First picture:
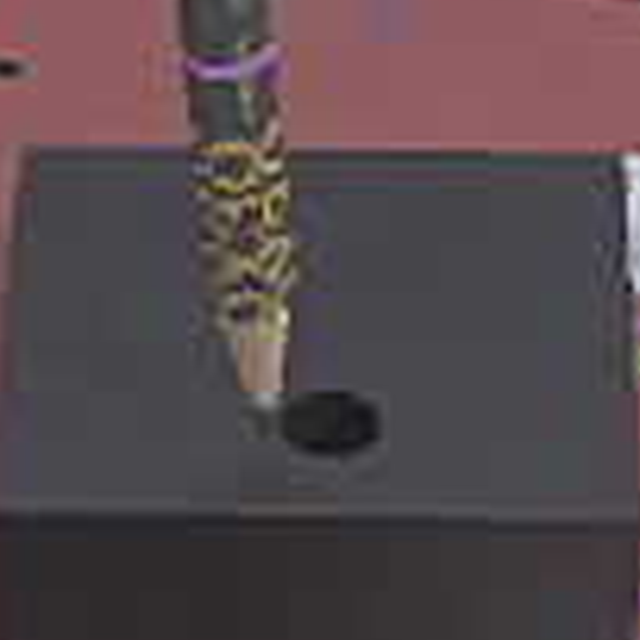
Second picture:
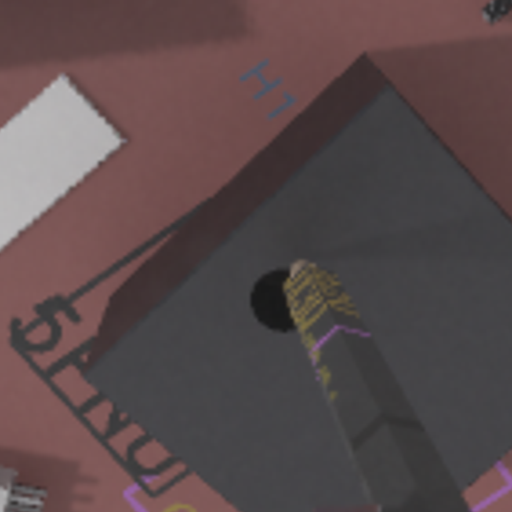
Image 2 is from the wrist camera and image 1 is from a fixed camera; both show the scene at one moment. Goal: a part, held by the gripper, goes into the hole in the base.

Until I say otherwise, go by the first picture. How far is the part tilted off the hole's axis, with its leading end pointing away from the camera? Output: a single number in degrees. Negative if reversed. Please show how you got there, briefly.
If it were straight, the part would be seen about 48° from end-on
It's seen about 52° from end-on
Its back end leans 52 - 48 = 4° away from the camera, so its leading end points towards the camera
Answer: -4
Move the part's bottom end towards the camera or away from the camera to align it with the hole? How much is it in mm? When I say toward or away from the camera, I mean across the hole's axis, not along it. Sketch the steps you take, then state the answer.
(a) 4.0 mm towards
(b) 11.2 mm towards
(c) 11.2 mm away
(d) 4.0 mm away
The first picture: leading end at [267, 433], hole at [330, 424]
The second picture: leading end at [297, 261], hole at [283, 300]
Let g be the gap along the axis, d the offset away from the first picture's camera, and s the offset to the right in the first picture
s ≈ -7.8 mm
In the first picture it looks -1.1 mm out along the axis: 0.75 g + 0.67 d + 0.01 s = -1.1
In the second picture it looks 3.1 mm across the axis (right is positive): 0.67 d - 0.74 s = 3.1
Solving: g = 2.2 mm, d = -4.0 mm
Answer: d
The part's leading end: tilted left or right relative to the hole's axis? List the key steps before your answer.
Leading end at [267, 433]
50 mm back along its center line: [231, 95]
If it were straight, that would be at [263, 109]
The difference has a component of 31.8 px left
At about 8.75 px/mm, that's 31.8 / 8.75 = 3.6 mm
Its back end leans asin(3.6 / 50) = 4° that way, so its leading end points right
Answer: right
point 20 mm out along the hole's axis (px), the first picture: [330, 301]
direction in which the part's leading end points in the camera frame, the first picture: [0.07, 0.75, 0.66]
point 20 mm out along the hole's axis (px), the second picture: [286, 334]
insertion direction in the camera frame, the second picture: [-0.19, -0.39, 0.90]
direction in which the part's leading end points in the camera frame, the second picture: [-0.28, -0.38, 0.88]
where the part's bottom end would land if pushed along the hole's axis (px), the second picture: [297, 258]
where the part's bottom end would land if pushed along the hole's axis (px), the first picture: [267, 445]
